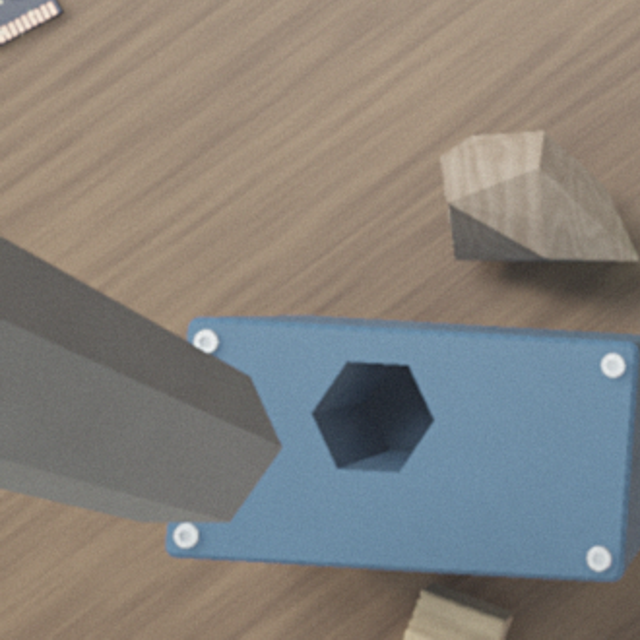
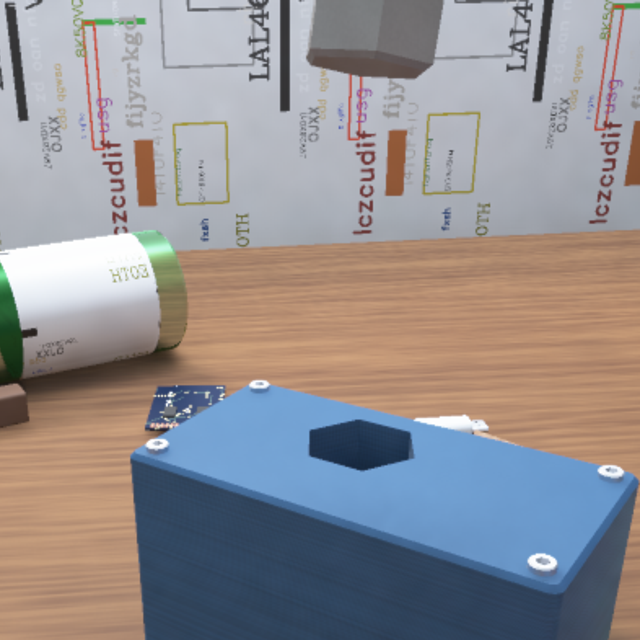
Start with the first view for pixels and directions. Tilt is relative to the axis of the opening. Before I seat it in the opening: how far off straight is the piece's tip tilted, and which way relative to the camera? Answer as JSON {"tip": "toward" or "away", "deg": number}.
{"tip": "away", "deg": 4}

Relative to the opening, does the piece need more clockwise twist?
Yes.

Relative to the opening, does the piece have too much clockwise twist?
No.

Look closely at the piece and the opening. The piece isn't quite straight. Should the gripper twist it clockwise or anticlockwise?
clockwise

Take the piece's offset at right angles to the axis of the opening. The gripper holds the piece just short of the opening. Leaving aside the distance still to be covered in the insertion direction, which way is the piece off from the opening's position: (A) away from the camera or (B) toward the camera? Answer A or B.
A

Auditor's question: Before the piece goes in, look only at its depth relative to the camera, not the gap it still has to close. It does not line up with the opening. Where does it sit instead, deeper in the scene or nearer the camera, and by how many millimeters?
Deeper in the scene, 2 mm

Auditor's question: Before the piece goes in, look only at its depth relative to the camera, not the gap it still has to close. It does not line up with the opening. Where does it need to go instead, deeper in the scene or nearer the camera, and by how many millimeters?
Nearer the camera, 2 mm

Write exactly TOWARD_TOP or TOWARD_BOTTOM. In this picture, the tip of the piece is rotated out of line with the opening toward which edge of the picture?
TOWARD_BOTTOM

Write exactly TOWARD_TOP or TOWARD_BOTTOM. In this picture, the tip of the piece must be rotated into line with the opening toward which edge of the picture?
TOWARD_TOP

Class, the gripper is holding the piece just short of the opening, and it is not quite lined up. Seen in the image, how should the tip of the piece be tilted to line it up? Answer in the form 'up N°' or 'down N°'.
up 14°

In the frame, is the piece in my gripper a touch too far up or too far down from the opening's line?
up
